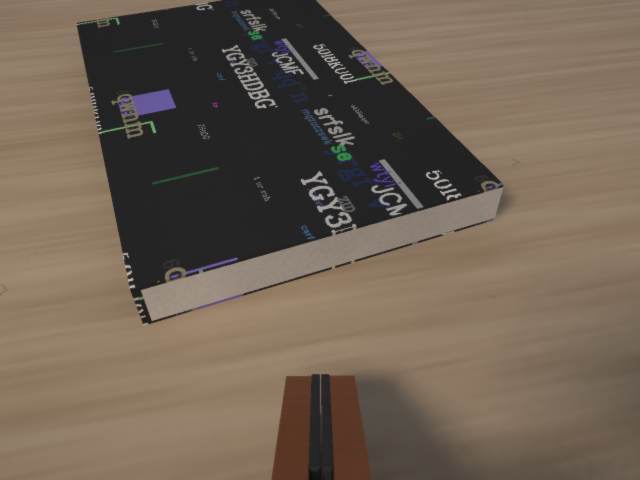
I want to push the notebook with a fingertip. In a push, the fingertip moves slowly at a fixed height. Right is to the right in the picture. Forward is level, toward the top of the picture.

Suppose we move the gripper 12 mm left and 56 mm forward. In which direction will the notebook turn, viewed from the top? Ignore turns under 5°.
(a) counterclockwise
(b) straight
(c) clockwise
b
